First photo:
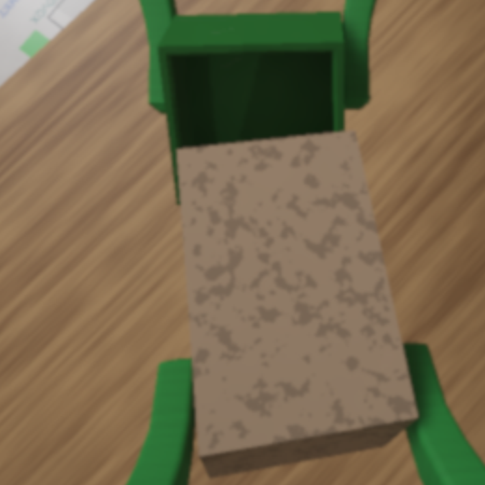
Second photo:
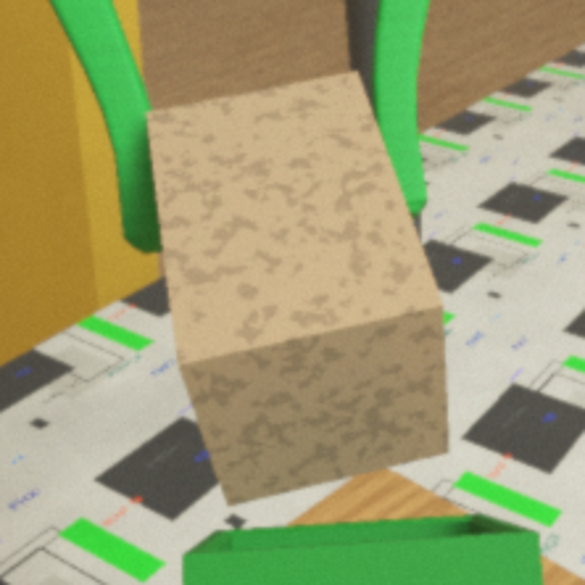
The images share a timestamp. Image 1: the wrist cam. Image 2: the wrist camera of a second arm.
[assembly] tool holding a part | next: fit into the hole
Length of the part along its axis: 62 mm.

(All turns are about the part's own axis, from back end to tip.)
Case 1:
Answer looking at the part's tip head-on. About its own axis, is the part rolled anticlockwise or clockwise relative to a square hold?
anticlockwise
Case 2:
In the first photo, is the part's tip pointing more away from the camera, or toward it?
away
